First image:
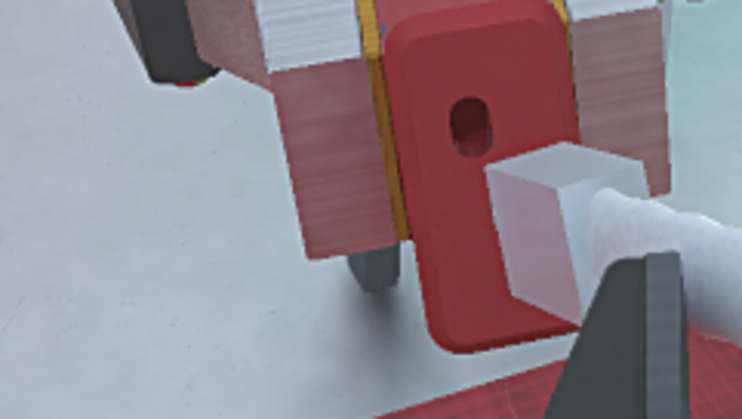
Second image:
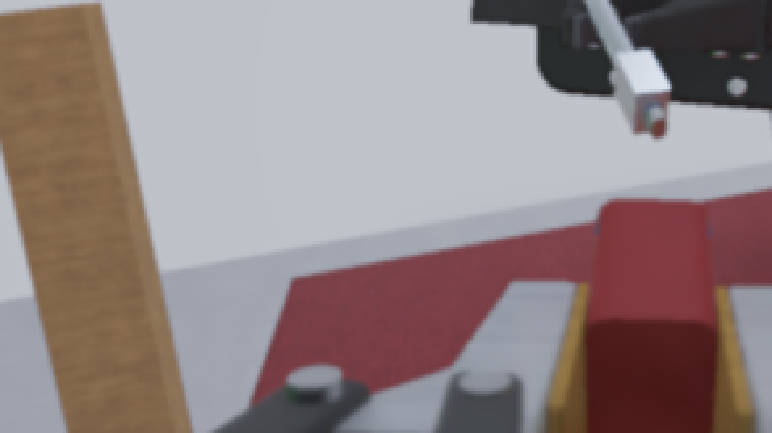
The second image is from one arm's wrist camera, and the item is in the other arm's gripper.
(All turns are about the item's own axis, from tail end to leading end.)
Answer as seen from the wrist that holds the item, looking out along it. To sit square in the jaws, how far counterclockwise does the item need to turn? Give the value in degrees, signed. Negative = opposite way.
-7.7

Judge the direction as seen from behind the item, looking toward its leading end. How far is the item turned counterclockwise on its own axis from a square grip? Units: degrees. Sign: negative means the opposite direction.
7.7
